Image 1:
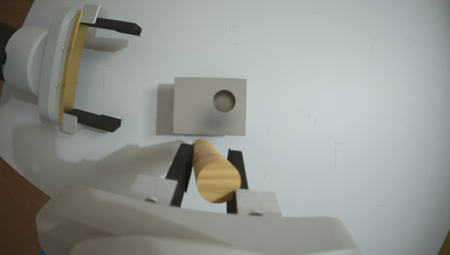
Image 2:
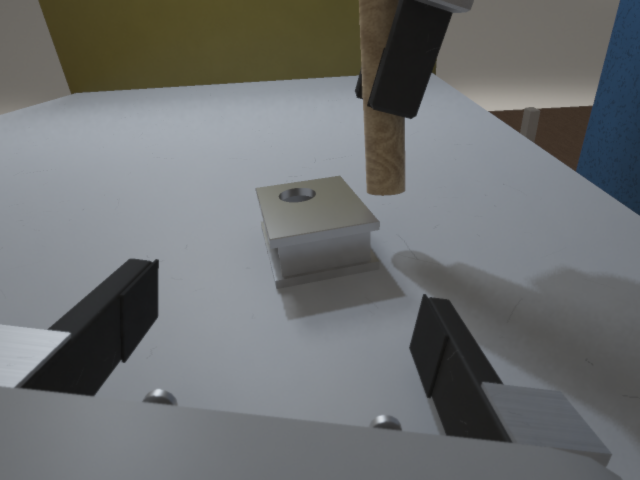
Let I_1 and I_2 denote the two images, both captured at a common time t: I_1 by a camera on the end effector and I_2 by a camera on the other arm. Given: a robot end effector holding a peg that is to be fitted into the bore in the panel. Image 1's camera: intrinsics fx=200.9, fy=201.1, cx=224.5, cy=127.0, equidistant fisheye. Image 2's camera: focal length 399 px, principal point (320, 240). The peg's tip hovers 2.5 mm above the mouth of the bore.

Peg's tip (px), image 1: (201, 150)
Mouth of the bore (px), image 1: (224, 101)
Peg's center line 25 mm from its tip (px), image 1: (204, 156)
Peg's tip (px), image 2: (385, 190)
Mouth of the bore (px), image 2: (297, 194)
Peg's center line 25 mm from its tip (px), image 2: (384, 138)
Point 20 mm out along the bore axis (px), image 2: (293, 157)
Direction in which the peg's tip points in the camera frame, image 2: [0.08, 0.93, 0.35]
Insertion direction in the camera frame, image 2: [0.07, 0.87, 0.49]
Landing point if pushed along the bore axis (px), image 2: (385, 195)
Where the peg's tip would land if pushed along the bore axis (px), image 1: (201, 149)

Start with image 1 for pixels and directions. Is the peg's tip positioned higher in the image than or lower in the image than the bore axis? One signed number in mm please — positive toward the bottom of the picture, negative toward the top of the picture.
40.7

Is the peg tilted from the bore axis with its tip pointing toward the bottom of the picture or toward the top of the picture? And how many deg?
1.4° up

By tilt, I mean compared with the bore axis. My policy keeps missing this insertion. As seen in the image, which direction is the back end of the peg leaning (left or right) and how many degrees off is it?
Right, 8.7 degrees

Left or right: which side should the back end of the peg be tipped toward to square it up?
Left

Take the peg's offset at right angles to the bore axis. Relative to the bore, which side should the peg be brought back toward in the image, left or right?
Right

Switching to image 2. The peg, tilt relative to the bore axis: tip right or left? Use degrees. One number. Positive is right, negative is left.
1.2
